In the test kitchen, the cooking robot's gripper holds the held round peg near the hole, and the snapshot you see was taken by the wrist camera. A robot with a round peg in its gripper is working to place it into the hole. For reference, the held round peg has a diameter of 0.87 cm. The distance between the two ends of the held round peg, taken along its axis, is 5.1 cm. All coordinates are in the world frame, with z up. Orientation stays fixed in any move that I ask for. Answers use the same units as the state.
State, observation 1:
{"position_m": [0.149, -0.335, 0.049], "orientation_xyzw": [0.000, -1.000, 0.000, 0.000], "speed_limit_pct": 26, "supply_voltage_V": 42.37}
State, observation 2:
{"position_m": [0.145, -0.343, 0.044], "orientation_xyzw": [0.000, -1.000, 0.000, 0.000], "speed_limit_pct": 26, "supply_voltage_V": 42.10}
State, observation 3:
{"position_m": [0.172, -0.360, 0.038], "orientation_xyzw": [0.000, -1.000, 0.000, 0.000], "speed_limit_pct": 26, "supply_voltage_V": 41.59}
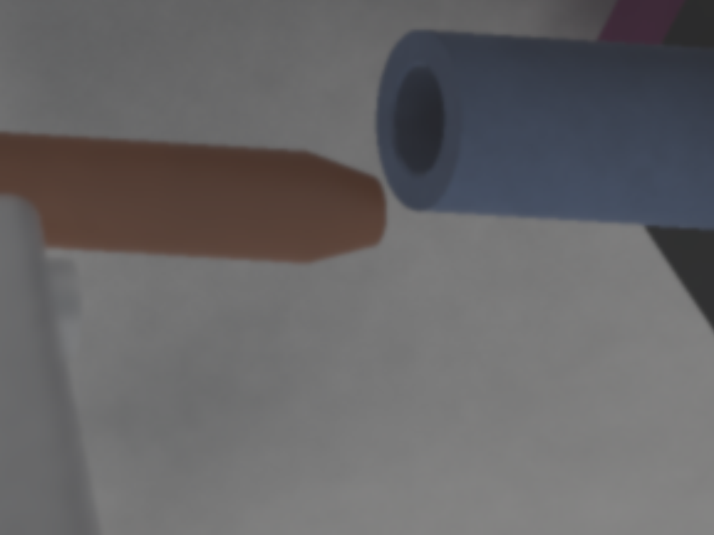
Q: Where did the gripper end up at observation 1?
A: [0.149, -0.335, 0.049]
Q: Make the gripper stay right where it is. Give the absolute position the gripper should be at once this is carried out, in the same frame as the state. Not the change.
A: [0.172, -0.360, 0.038]
